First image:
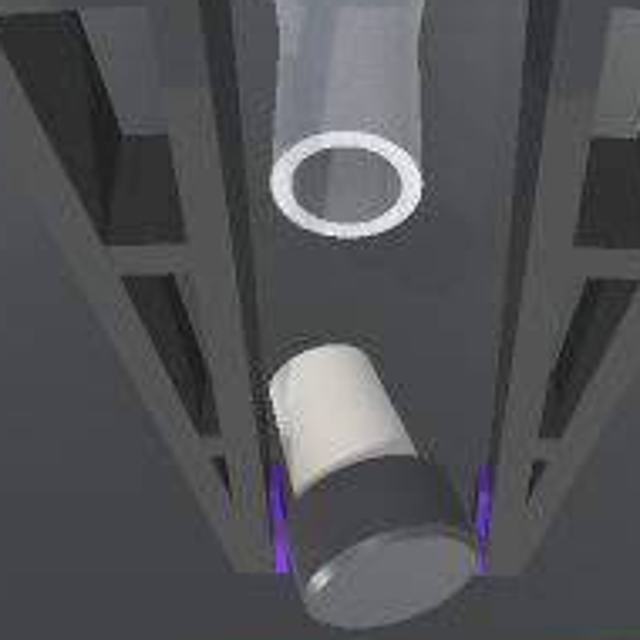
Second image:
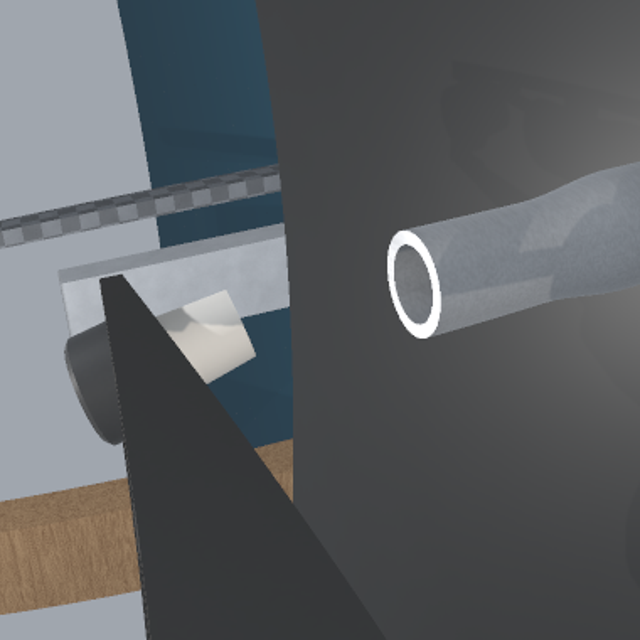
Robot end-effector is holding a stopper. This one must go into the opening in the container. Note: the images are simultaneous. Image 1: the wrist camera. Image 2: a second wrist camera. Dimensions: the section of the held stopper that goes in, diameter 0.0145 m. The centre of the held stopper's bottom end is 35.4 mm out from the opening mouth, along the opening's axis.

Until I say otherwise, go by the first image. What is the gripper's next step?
Swing the stopper's rear end 18 degrees to the left, pivoting on its tip. Shift the stopper 2.6 mm to the right and 2.3 mm further from the camera. Then guide it straight in.
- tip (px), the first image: [320, 378]
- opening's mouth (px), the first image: [346, 186]
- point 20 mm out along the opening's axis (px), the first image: [344, 295]
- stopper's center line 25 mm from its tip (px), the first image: [385, 554]
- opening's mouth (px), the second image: [412, 284]
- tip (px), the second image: [241, 322]
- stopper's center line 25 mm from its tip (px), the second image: [108, 384]
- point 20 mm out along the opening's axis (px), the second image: [317, 308]
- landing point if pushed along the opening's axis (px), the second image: [420, 279]
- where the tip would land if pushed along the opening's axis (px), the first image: [326, 172]
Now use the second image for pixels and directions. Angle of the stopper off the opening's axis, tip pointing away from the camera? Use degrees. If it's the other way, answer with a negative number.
-13
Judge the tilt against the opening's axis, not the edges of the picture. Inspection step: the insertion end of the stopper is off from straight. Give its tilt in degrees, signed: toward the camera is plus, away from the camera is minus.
13°
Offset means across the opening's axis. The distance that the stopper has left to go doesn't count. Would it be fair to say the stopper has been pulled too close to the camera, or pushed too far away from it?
pulled
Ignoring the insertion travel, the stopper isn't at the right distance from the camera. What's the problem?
It's too close to the camera.
